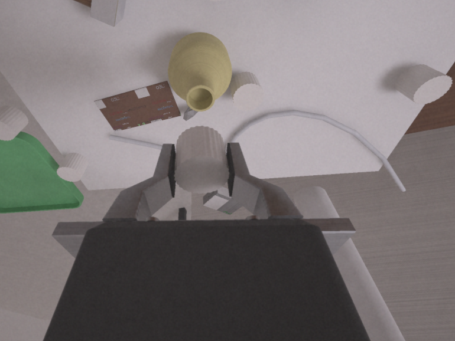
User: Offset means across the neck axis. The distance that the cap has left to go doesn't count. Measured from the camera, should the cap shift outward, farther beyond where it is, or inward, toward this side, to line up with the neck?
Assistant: Inward
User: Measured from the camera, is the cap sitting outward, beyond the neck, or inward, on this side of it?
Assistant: Outward
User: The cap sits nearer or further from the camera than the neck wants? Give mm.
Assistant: Further, 8 mm.
